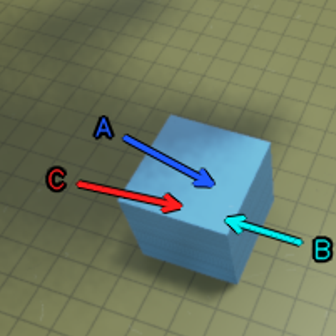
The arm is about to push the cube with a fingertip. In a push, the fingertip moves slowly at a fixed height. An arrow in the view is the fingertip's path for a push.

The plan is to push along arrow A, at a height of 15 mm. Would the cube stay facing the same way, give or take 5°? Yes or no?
No

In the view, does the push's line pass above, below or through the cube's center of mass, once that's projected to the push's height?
Above it

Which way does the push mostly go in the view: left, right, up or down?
right

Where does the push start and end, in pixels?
From (125, 138) to (210, 183)
